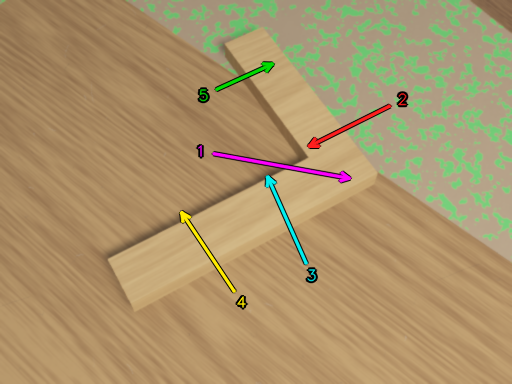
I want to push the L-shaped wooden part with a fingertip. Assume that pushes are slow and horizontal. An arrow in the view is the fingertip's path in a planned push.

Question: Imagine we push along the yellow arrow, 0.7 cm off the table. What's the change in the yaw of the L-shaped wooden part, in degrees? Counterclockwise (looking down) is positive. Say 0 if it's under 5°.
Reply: -22
